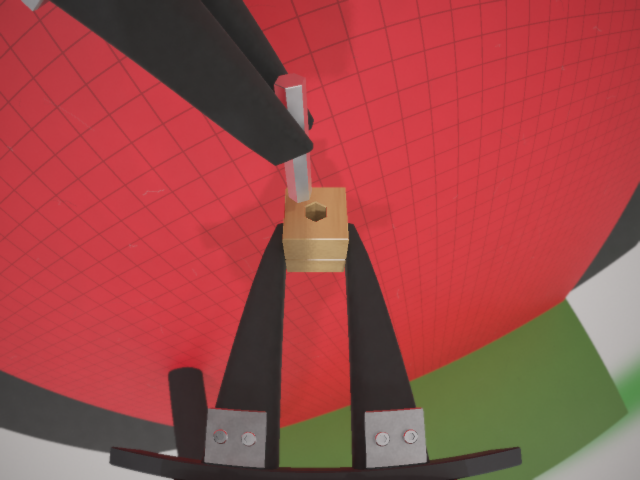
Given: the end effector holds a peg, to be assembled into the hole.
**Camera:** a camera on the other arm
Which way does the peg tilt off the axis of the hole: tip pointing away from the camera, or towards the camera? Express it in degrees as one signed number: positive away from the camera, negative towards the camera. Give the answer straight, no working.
0
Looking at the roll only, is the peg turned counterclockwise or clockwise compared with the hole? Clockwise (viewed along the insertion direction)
clockwise
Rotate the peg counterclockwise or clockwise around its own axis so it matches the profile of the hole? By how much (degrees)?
12° counterclockwise
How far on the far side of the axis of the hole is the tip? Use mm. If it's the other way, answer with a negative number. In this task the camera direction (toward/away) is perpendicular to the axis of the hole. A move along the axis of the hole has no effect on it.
0.5
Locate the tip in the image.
[300, 194]
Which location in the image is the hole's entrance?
[315, 211]
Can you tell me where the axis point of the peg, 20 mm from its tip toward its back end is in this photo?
[296, 148]
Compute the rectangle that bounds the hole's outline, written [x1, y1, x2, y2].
[305, 202, 325, 220]
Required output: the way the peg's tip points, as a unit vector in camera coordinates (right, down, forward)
[0.03, 0.54, 0.84]
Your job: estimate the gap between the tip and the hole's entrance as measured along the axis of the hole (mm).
8.9
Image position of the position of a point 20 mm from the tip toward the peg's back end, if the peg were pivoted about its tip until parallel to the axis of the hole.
[298, 149]
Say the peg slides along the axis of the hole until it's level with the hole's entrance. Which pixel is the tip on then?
[301, 210]
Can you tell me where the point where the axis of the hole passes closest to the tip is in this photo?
[315, 195]
